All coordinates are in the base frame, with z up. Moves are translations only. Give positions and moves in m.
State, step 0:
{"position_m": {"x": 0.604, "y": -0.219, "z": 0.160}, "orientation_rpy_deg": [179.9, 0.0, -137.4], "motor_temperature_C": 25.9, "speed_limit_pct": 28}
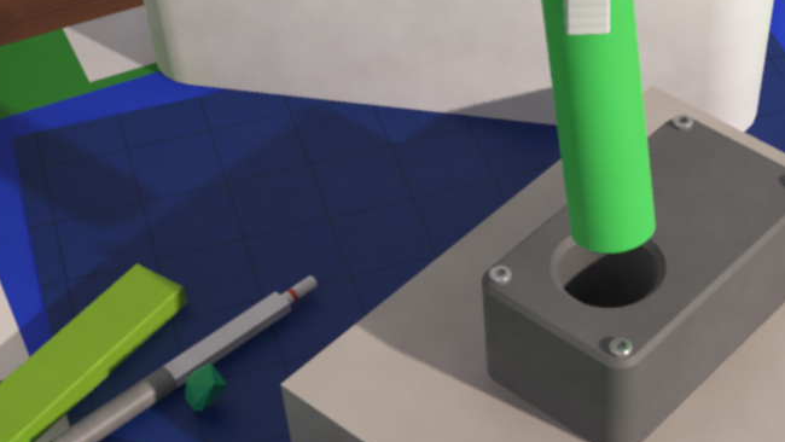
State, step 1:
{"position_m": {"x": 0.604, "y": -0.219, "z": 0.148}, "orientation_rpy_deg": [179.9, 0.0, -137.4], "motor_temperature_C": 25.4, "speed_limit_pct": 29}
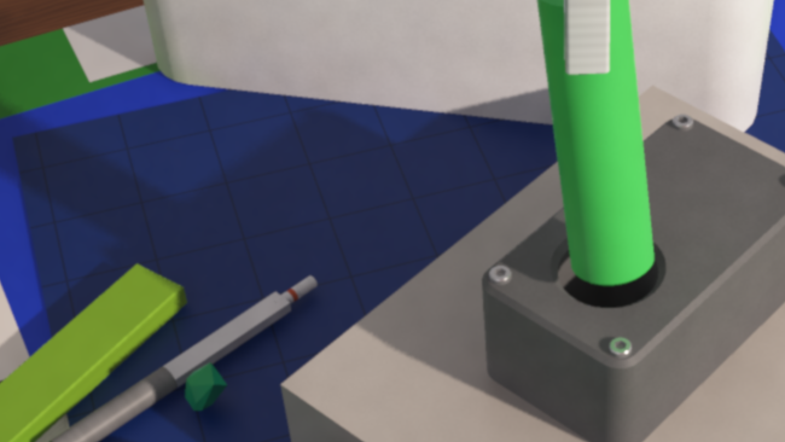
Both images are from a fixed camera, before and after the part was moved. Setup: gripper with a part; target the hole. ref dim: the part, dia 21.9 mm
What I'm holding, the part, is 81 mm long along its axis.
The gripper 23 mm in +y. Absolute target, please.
{"x": 0.604, "y": -0.196, "z": 0.148}
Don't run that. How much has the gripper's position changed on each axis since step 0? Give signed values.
{"x": 0.000, "y": 0.000, "z": -0.012}
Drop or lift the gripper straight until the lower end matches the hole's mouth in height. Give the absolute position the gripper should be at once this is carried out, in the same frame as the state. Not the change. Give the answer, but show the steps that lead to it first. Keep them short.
Now at {"x": 0.604, "y": -0.219, "z": 0.148}
Move by {"x": 0.000, "y": 0.000, "z": -0.006}
x: 0.604 + 0.000 = 0.604
y: -0.219 + 0.000 = -0.219
z: 0.148 - 0.006 = 0.142
Answer: {"x": 0.604, "y": -0.219, "z": 0.142}
